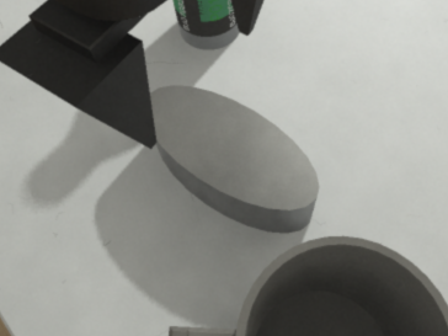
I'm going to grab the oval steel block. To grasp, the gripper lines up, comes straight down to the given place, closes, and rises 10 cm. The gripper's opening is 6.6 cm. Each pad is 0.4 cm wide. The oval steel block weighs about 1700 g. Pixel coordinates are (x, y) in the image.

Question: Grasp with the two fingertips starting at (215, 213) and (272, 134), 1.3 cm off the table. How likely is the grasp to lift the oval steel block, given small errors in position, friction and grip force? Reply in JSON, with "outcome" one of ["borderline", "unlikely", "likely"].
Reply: {"outcome": "borderline"}
